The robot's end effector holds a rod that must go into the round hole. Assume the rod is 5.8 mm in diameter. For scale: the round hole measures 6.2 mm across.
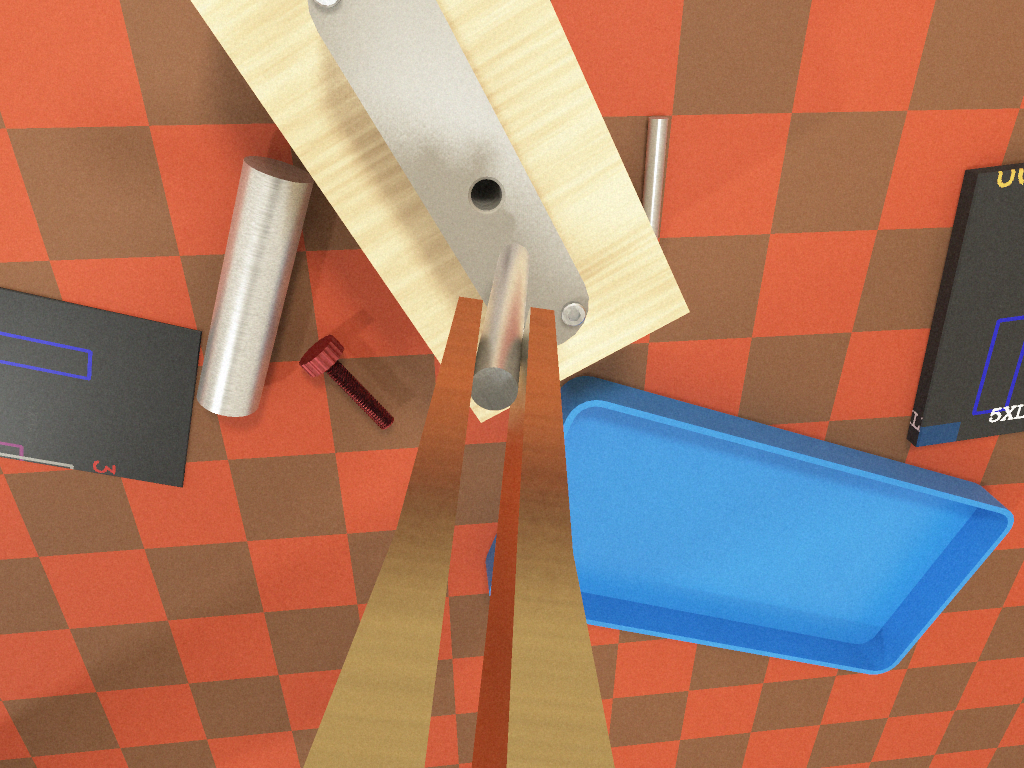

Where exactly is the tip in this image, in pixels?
(514, 258)

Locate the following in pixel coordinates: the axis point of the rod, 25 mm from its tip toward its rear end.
(506, 305)

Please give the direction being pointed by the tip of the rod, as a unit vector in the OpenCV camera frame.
[0.05, -0.45, 0.89]

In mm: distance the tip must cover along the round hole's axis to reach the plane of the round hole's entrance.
Hard to tell from nearly end-on: roughly 3 to 18 mm. A look from the side would settle it.

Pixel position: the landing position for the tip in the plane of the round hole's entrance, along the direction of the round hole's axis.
(505, 235)

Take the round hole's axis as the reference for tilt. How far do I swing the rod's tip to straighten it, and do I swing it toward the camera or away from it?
5°, toward the camera

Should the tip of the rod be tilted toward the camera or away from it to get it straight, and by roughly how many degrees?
Toward the camera, 5°

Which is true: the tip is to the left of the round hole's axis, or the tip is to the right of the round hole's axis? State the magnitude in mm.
1 mm right

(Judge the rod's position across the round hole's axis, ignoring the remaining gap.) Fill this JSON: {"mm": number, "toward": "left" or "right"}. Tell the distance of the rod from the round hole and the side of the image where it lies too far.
{"mm": 1, "toward": "right"}

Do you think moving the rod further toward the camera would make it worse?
No

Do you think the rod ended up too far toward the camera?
No

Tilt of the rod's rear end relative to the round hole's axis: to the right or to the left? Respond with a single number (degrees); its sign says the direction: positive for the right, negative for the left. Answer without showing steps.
-8

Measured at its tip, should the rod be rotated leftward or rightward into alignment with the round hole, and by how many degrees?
Leftward, 8°
